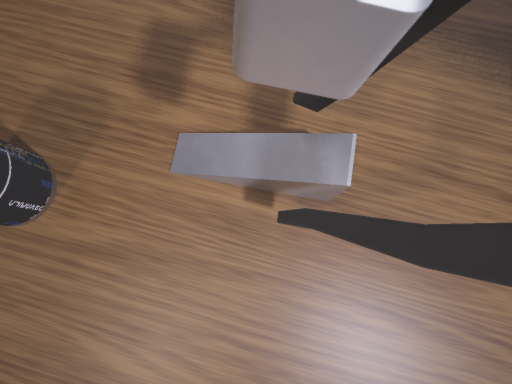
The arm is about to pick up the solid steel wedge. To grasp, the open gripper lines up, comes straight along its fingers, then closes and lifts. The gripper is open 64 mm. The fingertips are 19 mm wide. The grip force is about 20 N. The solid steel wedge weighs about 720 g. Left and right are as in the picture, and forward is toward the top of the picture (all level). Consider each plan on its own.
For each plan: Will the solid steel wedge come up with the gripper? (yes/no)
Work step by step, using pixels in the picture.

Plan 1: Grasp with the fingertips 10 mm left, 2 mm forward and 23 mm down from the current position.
Open fingertips: (271, 215) and (284, 122)
Their height above the table: 19 mm
Way in: clear.
The fingers overlap it by 31 mm from their tips.
Width at the pads: 30 mm
Once gripped, the pads press on it head-on.
Weight: about 720 g
Center of mass: (277, 164)
The pads can hold that.
Answer: yes

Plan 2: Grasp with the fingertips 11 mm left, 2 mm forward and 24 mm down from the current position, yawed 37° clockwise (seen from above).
Open fingertips: (242, 201) and (310, 134)
Their height above the table: 18 mm
Way in: a finger hits the solid steel wedge at (355, 140).
Answer: no

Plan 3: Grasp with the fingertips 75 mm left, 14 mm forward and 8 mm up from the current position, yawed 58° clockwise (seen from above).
Open fingertips: (111, 151) and (219, 108)
Their height above the table: 50 mm
Way in: clear.
Between the pads: nothing. They close 39 mm short of it.
Answer: no

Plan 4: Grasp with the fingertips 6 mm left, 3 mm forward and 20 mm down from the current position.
Open fingertips: (278, 213) and (290, 118)
Their height above the table: 21 mm
Way in: clear.
The fingers overlap it by 30 mm from their tips.
Width at the pads: 30 mm
Once gripped, the pads press on it head-on.
Weight: about 720 g
Center of mass: (277, 164)
The pads can hold that.
Answer: yes

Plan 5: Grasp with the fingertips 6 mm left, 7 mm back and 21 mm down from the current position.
Open fingertips: (278, 228) and (291, 133)
Their height above the table: 21 mm
Way in: clear.
The fingers overlap it by 33 mm from their tips.
Width at the pads: 30 mm
Once gripped, the pads press on it head-on.
Weight: about 720 g
Center of mass: (277, 164)
The pads can hold that.
Answer: yes

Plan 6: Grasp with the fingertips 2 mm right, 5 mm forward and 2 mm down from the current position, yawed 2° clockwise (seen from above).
Open fingertips: (293, 205) and (310, 102)
Their height above the table: 40 mm
Way in: clear.
The fingers overlap it by 10 mm from their tips.
Width at the pads: 30 mm
Once gripped, the pads press on it head-on.
Weight: about 720 g
Center of mass: (277, 164)
The pads can hold that.
Answer: yes
